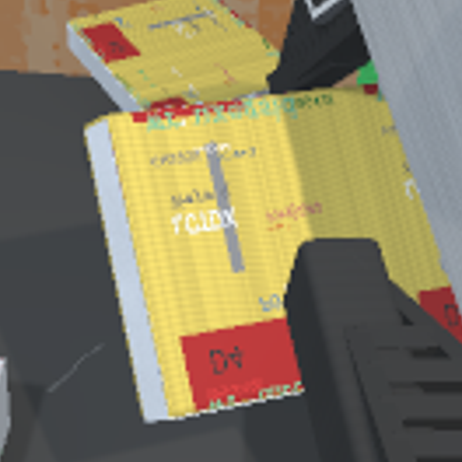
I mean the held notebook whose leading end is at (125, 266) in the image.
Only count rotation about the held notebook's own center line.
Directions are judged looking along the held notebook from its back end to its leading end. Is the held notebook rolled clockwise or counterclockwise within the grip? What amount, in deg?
Counterclockwise, 7°
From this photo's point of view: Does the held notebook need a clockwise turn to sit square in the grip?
No
